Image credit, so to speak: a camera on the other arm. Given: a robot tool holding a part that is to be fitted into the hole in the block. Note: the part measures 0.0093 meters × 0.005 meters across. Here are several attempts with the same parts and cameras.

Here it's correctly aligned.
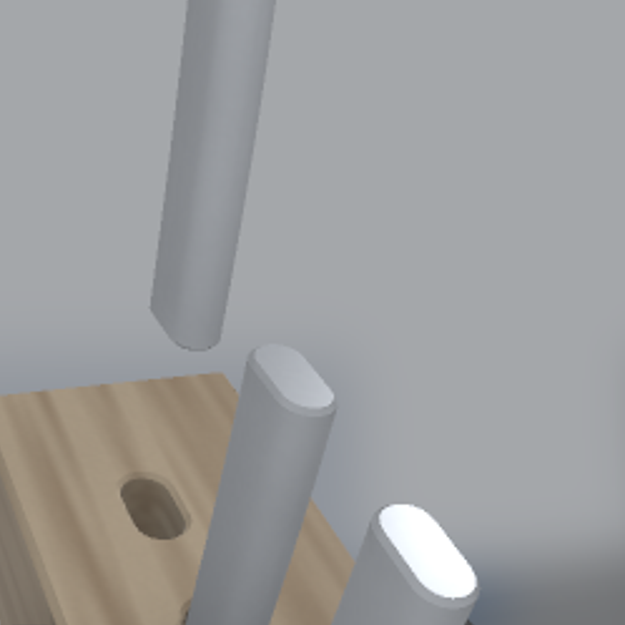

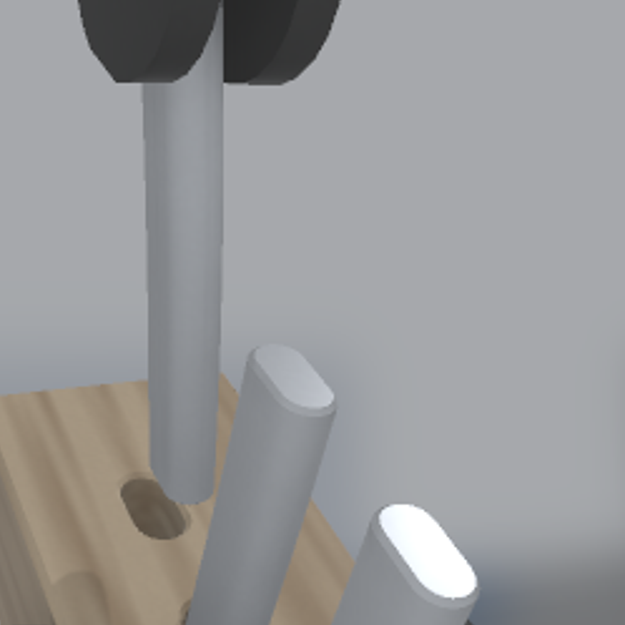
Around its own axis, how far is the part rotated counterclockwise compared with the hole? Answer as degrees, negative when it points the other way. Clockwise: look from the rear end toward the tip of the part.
-2
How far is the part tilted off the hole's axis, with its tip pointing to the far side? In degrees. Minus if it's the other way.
-1
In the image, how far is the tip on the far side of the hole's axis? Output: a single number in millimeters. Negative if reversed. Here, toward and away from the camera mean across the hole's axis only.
-3.1
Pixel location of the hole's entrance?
(153, 504)

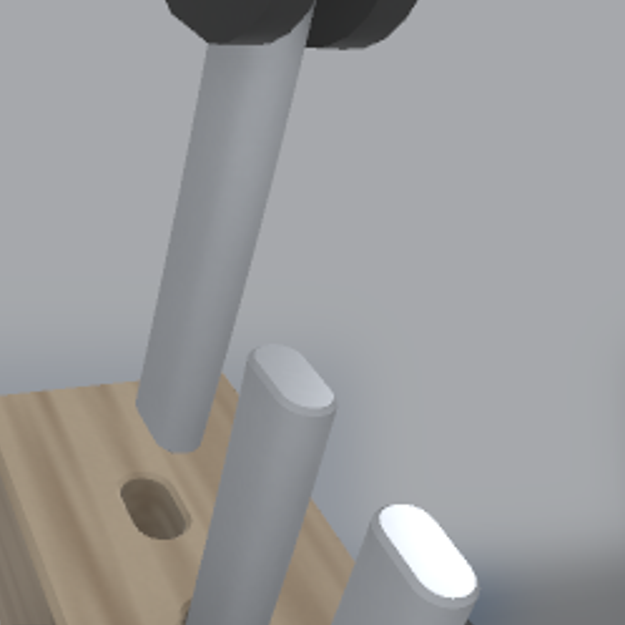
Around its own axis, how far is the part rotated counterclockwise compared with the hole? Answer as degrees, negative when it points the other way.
3
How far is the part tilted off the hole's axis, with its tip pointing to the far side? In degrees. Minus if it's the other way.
5
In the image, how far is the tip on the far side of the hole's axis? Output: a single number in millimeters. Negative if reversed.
0.2
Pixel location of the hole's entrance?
(153, 504)

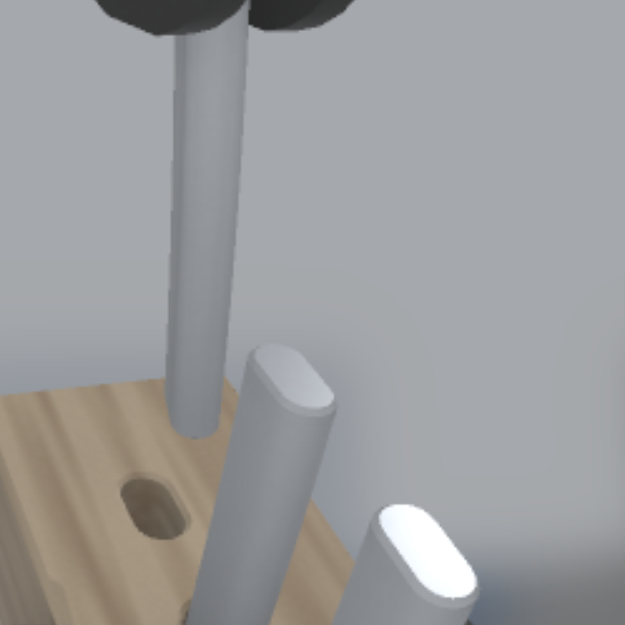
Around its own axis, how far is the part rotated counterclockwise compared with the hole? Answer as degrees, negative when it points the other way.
-13
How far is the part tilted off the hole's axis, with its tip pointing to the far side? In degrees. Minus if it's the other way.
7
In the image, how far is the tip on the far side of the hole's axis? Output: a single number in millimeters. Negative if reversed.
3.5
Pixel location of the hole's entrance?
(153, 504)

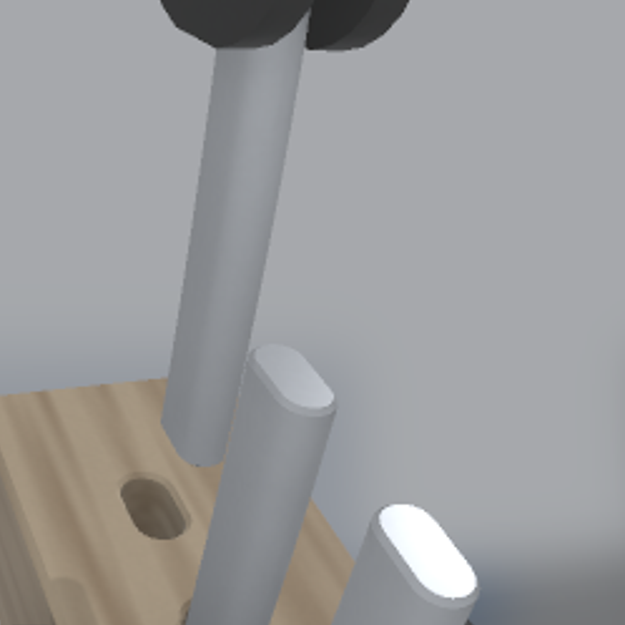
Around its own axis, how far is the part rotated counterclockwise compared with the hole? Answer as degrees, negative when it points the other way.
-1
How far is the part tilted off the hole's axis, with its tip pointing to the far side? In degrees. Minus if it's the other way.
0
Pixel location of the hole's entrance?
(153, 504)
